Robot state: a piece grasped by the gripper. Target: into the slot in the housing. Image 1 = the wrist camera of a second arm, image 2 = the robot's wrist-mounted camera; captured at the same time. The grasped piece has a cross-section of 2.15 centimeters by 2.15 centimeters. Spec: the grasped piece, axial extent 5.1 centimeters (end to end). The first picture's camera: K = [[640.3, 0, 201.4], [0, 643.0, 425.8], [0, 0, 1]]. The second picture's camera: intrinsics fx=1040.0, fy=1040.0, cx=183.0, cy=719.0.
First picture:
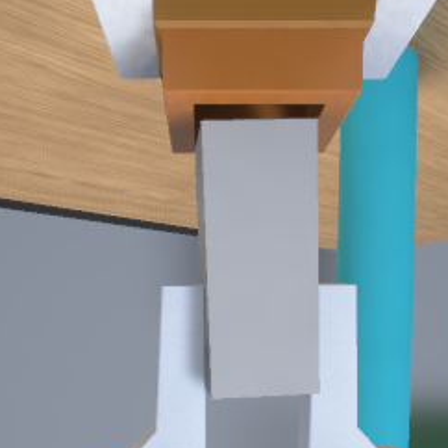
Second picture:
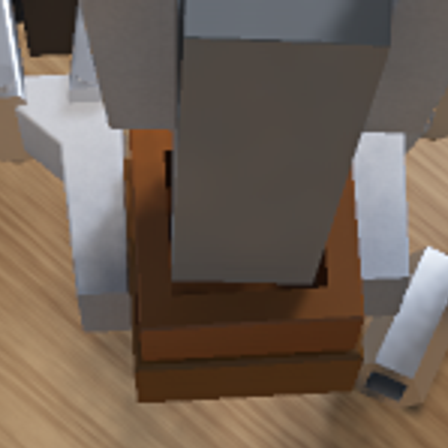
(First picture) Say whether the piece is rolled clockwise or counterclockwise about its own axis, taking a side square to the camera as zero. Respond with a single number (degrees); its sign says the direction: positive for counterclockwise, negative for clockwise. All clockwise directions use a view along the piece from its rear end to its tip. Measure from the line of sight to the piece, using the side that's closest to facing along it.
-9
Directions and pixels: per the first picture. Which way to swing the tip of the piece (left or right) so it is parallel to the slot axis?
right
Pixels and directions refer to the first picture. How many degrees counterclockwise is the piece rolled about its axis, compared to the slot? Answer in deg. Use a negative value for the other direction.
-4
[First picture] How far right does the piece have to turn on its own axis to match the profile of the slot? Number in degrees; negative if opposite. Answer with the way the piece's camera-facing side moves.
-4
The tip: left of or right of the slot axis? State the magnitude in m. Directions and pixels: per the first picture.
left, 0.0006 m
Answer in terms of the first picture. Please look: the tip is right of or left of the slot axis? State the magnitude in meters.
left, 0.0006 m
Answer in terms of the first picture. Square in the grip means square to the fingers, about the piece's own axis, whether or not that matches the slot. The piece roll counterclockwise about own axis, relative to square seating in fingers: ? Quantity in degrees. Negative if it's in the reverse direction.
0
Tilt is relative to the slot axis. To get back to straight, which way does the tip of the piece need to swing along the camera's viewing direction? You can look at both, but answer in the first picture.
Away from the camera
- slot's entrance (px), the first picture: (254, 127)
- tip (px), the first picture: (251, 135)
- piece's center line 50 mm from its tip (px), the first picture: (257, 384)
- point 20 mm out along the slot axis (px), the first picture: (253, 230)
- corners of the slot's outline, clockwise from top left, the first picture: (193, 104), (325, 104), (304, 146), (194, 146)
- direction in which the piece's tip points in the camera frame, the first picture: [-0.04, -0.99, -0.16]
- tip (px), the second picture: (242, 214)
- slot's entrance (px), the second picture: (245, 218)
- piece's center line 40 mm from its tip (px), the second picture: (274, 22)
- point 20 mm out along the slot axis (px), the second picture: (253, 130)
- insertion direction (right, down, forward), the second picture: [0.01, 0.11, 0.99]
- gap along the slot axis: 0.0015 m
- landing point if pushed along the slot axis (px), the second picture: (241, 220)
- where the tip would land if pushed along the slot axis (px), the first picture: (251, 127)
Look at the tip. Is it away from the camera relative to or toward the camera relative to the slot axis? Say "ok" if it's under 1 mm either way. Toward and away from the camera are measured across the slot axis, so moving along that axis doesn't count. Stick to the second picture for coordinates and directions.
ok
